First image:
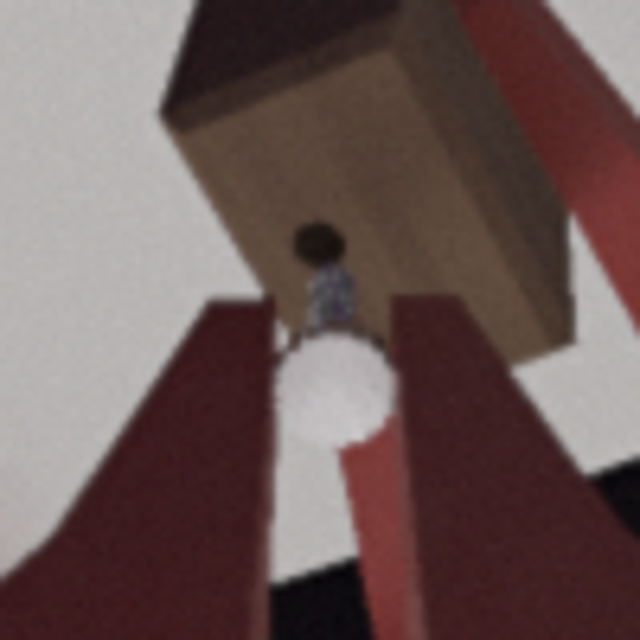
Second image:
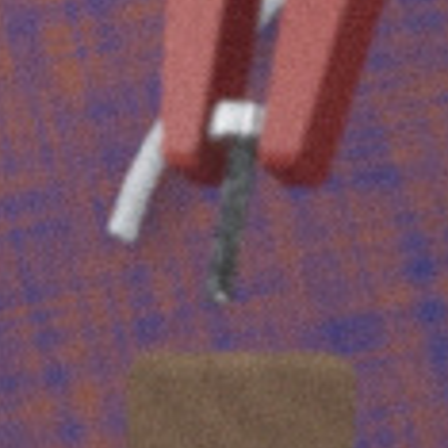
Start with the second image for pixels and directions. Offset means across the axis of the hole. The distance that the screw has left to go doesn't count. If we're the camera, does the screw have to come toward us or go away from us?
away from us
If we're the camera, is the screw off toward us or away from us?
toward us
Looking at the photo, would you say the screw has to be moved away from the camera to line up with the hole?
Yes
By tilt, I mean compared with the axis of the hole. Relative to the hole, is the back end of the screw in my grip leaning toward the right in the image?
Yes
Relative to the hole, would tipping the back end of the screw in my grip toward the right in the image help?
No
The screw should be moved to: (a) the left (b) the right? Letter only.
a
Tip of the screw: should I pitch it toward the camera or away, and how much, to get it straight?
Away, 10°
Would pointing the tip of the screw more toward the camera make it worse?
Yes
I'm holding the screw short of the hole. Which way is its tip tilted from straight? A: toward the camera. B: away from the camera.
A
